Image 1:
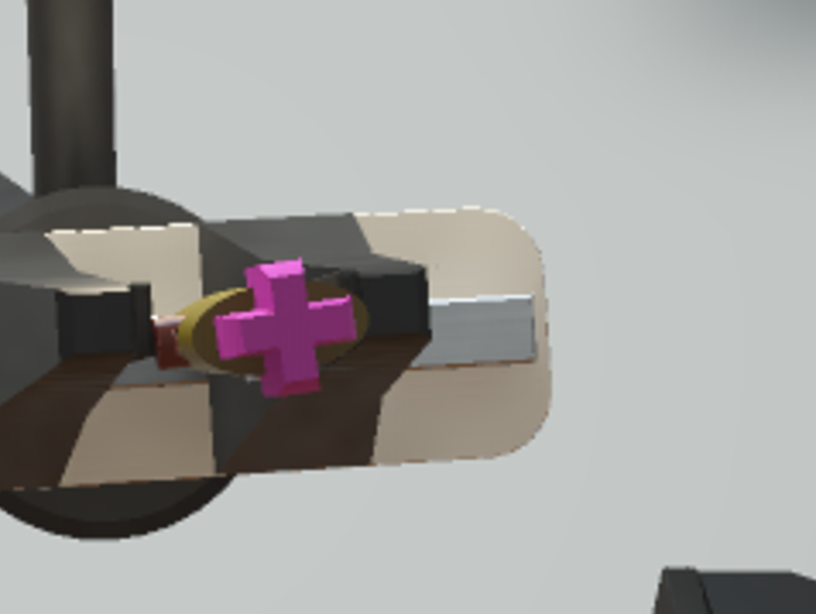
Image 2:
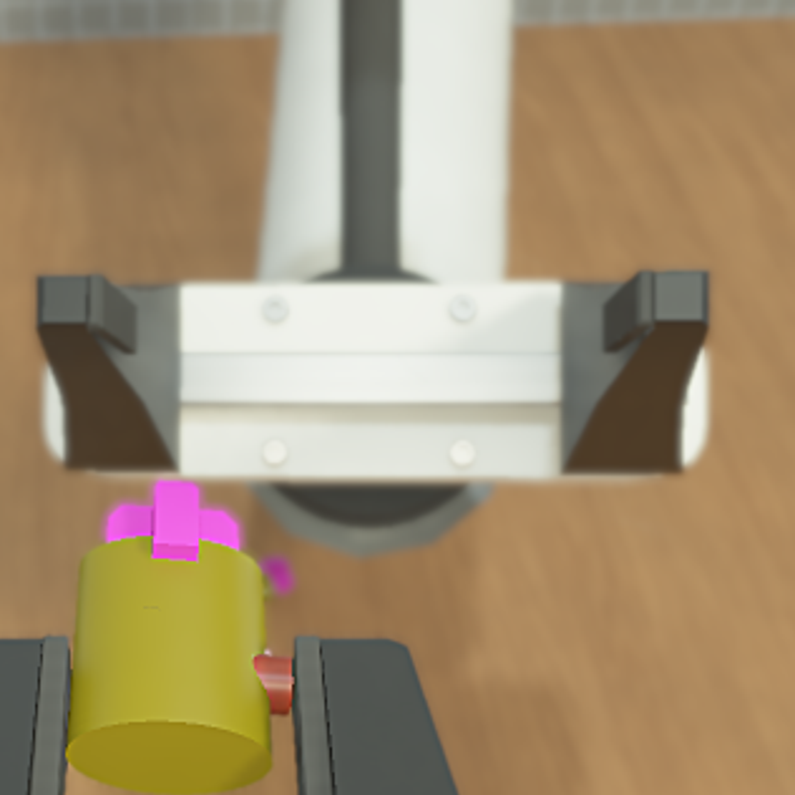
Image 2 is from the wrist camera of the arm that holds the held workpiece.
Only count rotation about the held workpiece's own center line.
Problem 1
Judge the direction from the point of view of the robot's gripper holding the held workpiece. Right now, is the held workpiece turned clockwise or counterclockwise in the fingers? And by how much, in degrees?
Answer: Clockwise, 5°
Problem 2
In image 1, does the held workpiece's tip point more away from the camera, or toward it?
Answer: Toward
